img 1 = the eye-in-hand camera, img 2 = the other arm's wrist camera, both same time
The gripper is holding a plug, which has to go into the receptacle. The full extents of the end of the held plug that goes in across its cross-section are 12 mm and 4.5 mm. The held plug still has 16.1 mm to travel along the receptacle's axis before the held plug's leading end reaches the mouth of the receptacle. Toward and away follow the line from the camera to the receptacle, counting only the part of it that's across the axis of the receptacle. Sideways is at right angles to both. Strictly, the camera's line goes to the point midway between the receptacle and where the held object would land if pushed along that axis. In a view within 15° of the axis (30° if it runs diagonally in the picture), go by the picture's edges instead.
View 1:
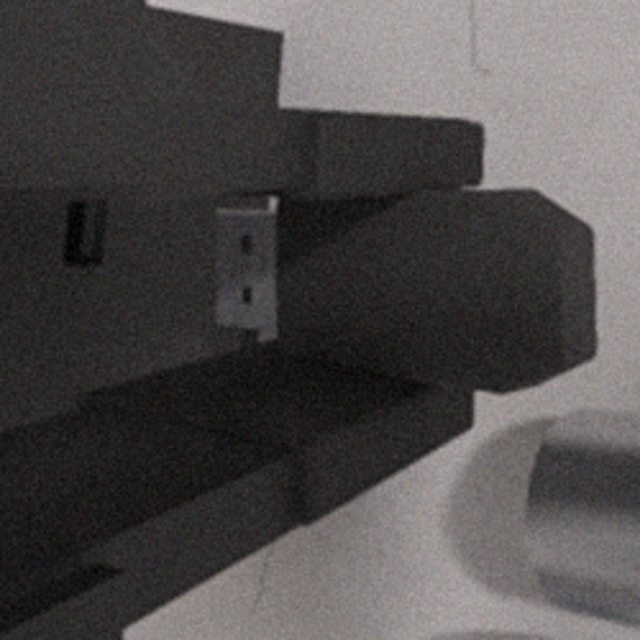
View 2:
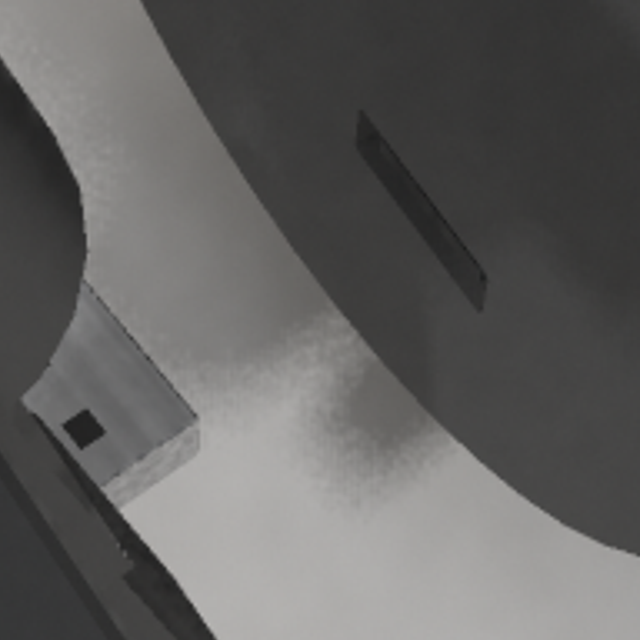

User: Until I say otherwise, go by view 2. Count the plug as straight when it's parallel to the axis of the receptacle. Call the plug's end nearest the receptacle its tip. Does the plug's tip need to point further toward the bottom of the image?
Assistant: Yes

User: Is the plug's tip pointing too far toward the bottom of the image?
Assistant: No

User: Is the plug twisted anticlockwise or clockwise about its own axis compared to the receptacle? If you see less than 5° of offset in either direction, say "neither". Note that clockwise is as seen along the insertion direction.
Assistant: neither

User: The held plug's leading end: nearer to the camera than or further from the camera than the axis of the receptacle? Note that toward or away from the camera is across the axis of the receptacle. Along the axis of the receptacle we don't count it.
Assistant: Further

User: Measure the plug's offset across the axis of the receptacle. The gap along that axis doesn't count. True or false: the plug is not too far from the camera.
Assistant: False
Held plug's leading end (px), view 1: [231, 266]
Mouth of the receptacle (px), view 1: [87, 213]
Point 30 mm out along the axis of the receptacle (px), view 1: [250, 240]
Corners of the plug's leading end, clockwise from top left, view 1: [214, 211], [248, 210], [249, 318], [215, 323]
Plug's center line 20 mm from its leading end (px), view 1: [355, 276]
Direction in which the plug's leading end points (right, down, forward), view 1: [-0.72, 0.04, 0.69]
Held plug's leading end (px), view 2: [137, 359]
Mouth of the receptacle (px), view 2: [420, 210]
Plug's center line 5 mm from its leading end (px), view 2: [66, 406]
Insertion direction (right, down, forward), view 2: [0.85, -0.42, 0.31]
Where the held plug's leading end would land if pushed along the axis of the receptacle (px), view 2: [368, 223]
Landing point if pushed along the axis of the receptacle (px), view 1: [150, 250]

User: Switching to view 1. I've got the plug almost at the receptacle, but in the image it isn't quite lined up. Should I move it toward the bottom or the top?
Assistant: top

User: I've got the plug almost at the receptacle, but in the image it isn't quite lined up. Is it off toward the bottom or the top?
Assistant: bottom
